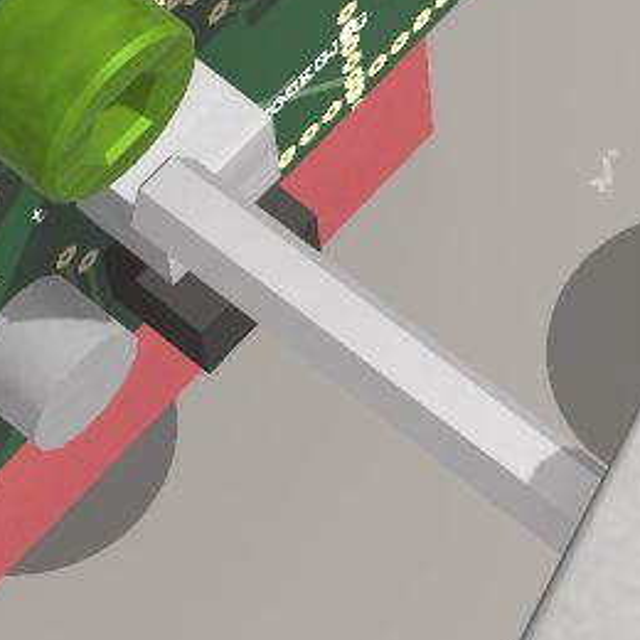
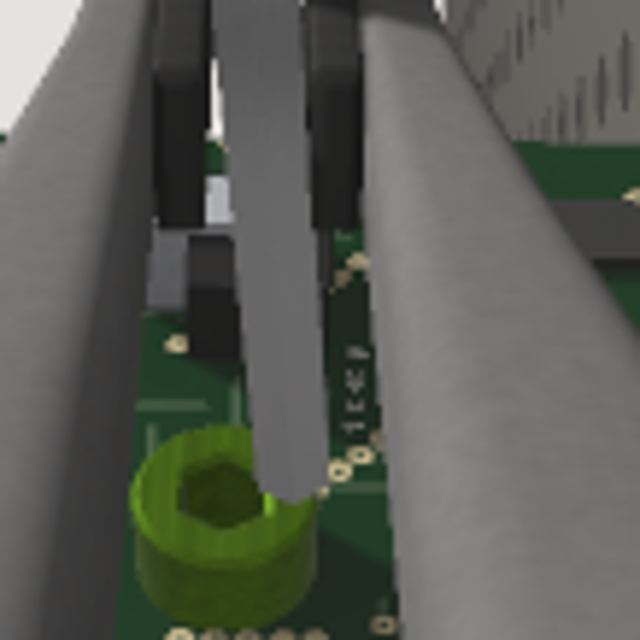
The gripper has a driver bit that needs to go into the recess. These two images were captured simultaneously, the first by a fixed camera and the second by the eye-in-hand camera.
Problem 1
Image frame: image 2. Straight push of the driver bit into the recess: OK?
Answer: Not yet. Swing the driver bit's tail end 4° right, pivoting on its tip. Shift the driver bit 4 mm left and 1 mm away from the camera. Then push it straight in.
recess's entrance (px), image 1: [125, 118]
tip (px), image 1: [158, 188]
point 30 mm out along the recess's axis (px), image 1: [631, 516]
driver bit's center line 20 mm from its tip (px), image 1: [486, 437]
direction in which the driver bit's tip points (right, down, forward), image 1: [-0.76, -0.55, 0.35]
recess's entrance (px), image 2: [225, 490]
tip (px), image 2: [294, 475]
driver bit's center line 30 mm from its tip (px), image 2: [259, 42]
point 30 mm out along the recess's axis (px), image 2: [218, 68]
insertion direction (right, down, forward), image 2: [0.00, 0.84, 0.55]
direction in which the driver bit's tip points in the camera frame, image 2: [0.06, 0.83, 0.55]
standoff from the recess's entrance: 2 mm
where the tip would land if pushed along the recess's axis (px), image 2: [293, 499]
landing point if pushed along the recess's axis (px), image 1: [125, 162]
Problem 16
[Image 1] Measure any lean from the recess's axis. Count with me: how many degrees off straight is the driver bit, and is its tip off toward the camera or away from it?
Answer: 3 degrees, away from the camera.
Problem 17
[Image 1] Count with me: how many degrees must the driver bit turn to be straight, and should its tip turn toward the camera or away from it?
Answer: 3 degrees, toward the camera.
